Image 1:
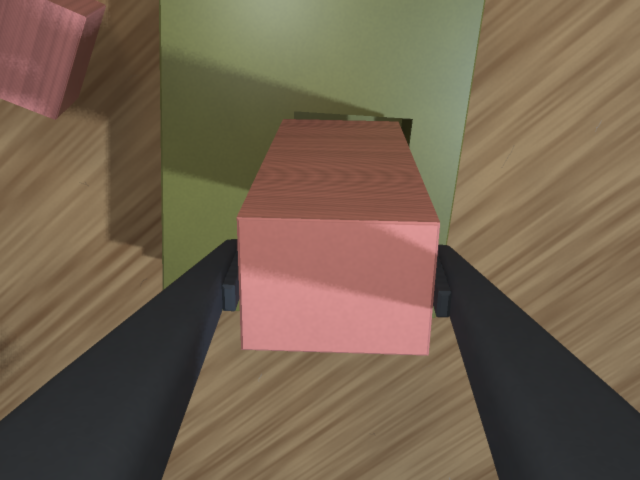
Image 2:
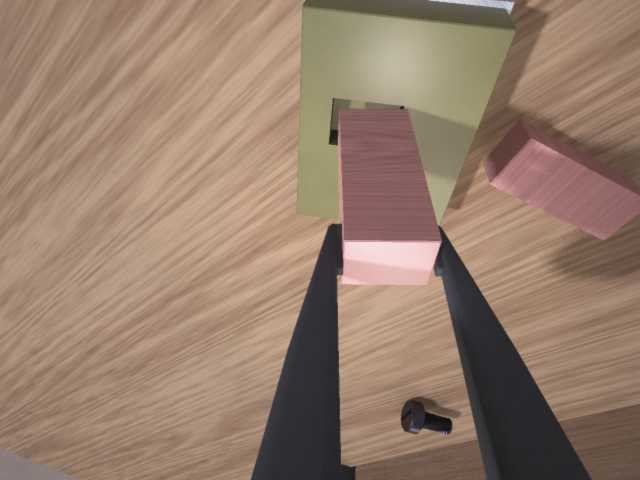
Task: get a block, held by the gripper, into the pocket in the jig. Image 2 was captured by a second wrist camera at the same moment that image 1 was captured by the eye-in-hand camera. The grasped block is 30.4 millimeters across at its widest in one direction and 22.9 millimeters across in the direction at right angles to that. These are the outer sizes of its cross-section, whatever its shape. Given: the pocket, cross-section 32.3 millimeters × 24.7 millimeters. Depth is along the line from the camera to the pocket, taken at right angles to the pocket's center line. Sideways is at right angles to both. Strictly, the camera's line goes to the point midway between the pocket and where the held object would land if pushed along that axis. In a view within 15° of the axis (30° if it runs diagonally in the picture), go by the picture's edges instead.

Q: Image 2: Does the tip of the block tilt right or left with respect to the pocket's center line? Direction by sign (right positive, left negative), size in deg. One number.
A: -6
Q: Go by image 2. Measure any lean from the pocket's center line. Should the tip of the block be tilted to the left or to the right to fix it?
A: The tip should be tilted to the right.
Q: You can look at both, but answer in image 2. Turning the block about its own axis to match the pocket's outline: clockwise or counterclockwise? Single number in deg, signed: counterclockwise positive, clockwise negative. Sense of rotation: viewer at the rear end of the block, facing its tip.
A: -3
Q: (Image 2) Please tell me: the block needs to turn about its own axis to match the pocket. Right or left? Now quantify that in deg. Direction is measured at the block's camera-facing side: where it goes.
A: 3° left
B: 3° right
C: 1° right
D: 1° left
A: B
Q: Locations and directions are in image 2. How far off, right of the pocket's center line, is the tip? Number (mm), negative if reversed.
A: 3
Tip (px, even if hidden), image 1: (339, 162)
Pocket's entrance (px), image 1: (349, 159)
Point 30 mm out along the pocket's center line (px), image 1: (364, 191)
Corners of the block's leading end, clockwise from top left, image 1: (284, 120), (396, 122), (391, 202), (285, 199)
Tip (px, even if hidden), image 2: (371, 130)
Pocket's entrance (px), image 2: (364, 126)
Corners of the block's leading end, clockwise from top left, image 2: (340, 108), (406, 109), (399, 151), (338, 150)
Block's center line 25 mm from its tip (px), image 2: (375, 163)
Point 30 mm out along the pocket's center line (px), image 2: (361, 164)
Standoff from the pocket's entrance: 3 mm
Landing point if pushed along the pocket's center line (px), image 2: (371, 127)
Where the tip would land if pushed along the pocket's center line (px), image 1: (338, 159)
